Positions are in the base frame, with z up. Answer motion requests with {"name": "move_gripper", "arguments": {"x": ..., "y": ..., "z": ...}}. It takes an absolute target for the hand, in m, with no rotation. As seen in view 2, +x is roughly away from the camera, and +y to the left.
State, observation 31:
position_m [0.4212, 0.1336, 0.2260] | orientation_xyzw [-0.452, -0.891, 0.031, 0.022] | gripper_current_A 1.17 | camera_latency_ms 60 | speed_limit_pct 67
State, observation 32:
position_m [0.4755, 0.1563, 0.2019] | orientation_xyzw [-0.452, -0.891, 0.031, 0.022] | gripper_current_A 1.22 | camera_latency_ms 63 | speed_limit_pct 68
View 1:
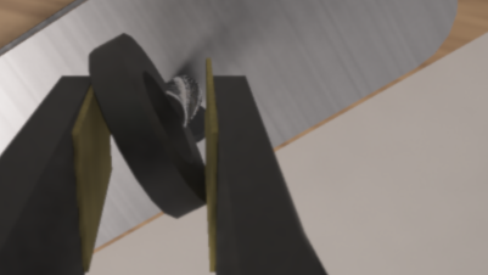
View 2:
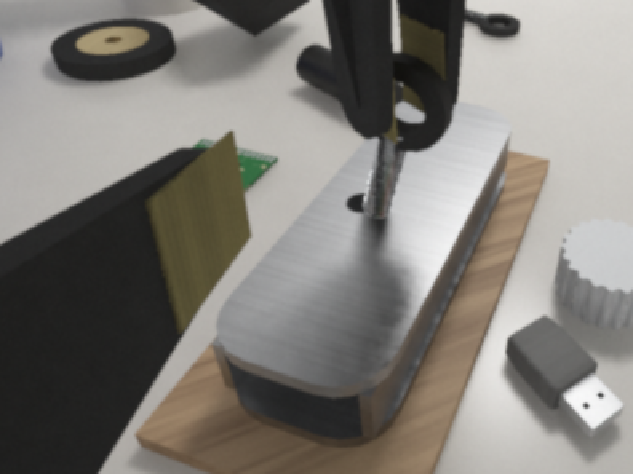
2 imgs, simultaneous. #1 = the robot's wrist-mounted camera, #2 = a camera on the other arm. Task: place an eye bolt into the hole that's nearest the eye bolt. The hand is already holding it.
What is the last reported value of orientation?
[-0.452, -0.891, 0.031, 0.022]
